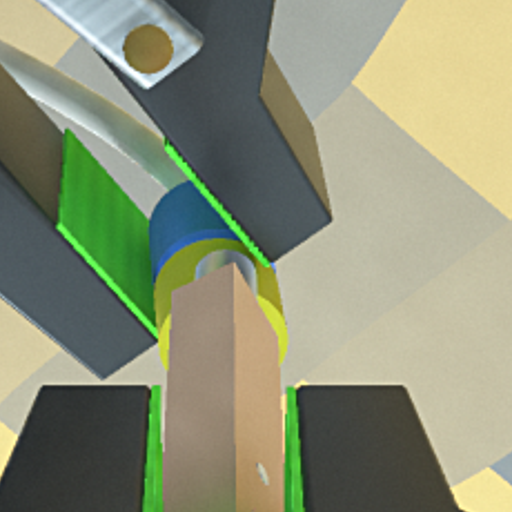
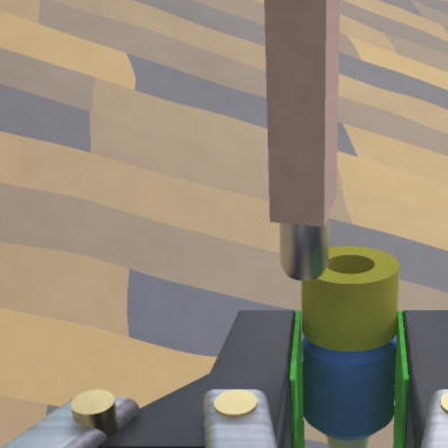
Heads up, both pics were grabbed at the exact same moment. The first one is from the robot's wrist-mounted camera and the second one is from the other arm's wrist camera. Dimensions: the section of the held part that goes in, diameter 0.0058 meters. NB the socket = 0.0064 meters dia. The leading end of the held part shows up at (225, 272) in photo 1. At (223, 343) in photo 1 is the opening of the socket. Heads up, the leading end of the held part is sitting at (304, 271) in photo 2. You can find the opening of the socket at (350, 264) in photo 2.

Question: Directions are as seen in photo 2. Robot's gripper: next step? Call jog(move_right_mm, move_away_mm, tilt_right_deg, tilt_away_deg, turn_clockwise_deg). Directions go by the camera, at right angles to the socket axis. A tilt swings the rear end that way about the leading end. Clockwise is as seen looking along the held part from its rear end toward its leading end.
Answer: jog(5.7, 7.2, -1, 7, 0)

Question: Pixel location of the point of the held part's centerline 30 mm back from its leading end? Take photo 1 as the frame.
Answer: (225, 441)

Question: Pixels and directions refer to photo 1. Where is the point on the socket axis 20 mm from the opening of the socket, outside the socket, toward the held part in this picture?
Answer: (240, 467)

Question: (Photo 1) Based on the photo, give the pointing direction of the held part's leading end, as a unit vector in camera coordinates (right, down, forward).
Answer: [0.00, -0.53, 0.85]

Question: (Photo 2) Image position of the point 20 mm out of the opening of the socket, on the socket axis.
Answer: (352, 108)

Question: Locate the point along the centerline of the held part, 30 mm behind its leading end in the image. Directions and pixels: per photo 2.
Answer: (303, 18)

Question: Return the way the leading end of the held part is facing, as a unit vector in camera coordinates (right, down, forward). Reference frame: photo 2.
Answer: [-0.02, 0.84, 0.54]

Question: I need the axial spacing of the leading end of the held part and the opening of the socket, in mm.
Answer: 2.1 mm

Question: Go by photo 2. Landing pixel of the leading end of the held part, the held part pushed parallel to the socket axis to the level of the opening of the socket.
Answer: (304, 287)

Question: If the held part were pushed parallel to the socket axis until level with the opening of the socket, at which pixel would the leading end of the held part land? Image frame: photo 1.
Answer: (223, 260)

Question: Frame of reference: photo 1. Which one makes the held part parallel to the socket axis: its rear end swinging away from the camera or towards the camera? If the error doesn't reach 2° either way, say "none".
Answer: away

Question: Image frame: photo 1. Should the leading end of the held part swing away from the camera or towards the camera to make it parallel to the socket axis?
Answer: towards

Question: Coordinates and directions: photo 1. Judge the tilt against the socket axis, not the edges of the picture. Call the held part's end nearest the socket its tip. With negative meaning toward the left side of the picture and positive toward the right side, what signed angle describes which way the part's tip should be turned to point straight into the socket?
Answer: -3.8°
